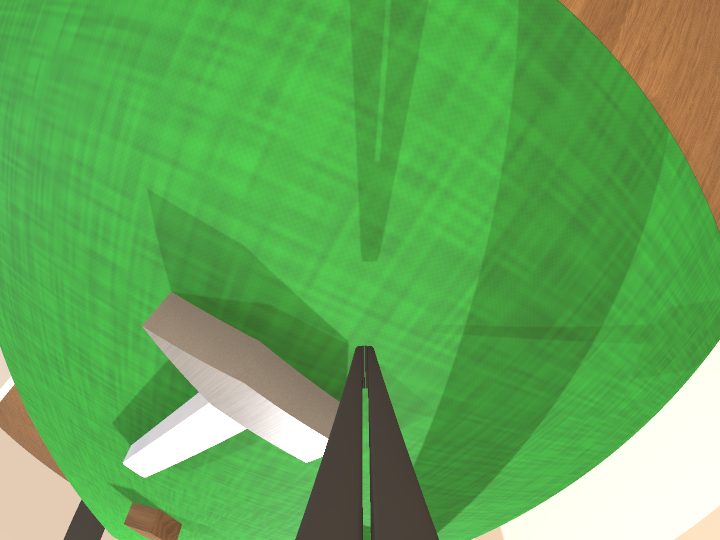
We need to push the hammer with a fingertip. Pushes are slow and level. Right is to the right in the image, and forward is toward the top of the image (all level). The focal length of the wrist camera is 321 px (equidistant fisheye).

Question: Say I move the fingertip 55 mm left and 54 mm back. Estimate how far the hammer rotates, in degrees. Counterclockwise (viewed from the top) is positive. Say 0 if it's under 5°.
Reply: -24

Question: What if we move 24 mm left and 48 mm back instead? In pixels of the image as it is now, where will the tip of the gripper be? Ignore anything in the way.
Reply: (313, 423)
